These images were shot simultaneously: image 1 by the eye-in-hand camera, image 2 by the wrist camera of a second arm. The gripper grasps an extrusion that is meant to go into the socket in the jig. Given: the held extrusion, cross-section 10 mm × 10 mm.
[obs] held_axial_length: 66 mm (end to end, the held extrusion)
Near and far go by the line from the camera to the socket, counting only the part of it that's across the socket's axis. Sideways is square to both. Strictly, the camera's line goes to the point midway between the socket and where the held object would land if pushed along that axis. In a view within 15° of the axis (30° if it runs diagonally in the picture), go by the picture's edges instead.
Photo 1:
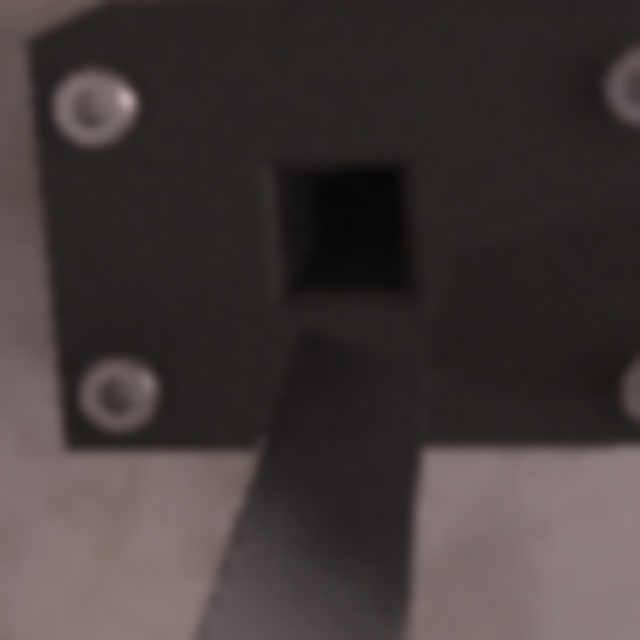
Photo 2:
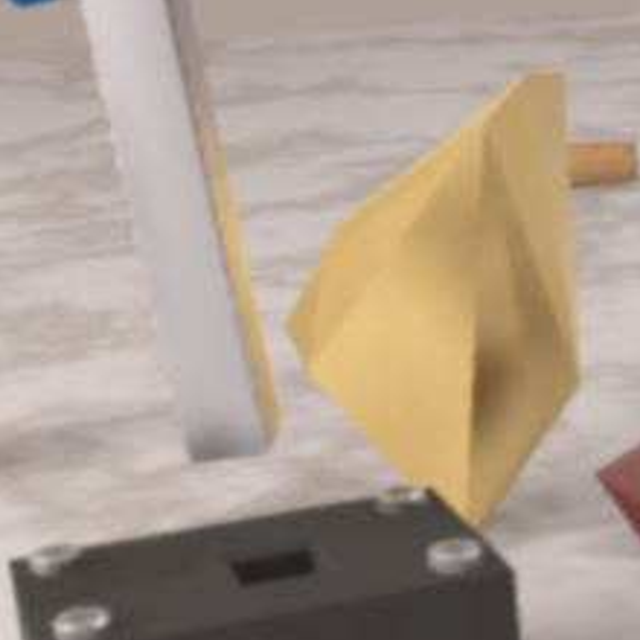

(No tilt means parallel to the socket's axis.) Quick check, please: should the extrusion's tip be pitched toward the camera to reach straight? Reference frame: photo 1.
Yes
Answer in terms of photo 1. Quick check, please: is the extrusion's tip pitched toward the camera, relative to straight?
No
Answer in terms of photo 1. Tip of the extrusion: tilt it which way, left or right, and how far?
3° to the right
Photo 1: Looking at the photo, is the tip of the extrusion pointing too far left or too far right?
It's pointing too far left.
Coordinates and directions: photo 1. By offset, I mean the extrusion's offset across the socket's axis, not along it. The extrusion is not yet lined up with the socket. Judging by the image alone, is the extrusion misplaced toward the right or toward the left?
Toward the right
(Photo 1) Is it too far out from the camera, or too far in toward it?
Too far out from the camera, 8.2 mm.
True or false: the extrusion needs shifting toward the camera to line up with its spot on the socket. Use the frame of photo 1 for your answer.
True
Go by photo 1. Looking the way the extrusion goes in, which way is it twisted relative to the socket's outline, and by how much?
Clockwise, 23°
